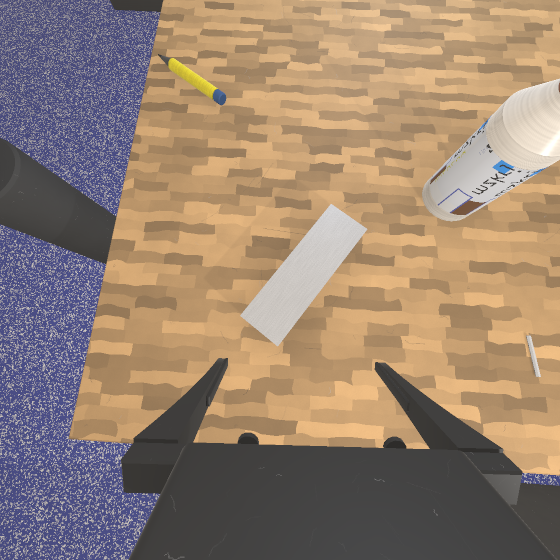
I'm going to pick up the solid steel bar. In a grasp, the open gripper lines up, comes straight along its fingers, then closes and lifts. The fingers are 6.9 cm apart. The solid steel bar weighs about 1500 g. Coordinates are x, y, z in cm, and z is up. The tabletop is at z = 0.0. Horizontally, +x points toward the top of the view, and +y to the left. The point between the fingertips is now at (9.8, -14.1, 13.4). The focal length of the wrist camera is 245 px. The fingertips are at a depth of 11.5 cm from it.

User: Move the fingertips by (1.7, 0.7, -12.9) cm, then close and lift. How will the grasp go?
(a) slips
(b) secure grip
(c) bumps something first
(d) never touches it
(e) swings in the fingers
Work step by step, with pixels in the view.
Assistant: Open fingertips: (249, 327) and (318, 329)
Their height above the table: 0.5 cm
Way in: clear.
The fingers overlap it by 2.8 cm from their tips.
They meet a corner or a slope.
That's too steep for friction to hold.
Answer: a
